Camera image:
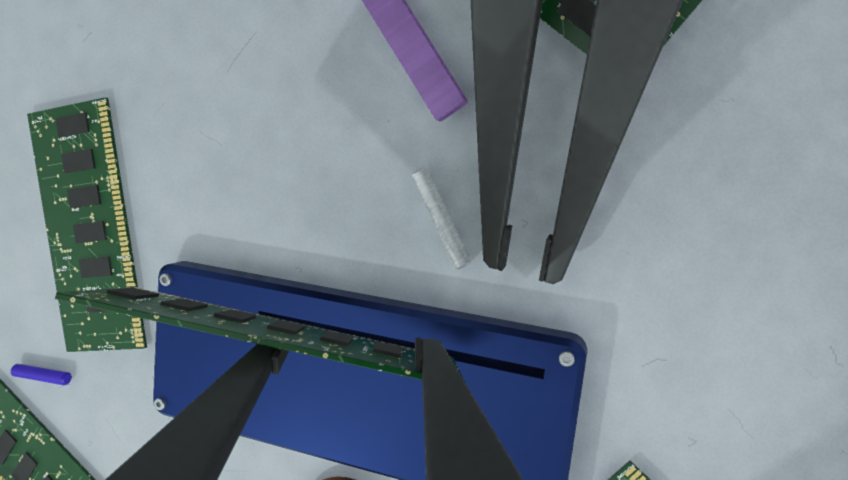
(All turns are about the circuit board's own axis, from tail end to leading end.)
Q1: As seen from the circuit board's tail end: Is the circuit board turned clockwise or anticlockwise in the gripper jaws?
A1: Clockwise

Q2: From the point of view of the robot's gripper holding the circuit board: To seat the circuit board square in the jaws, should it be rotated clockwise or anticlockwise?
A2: Anticlockwise
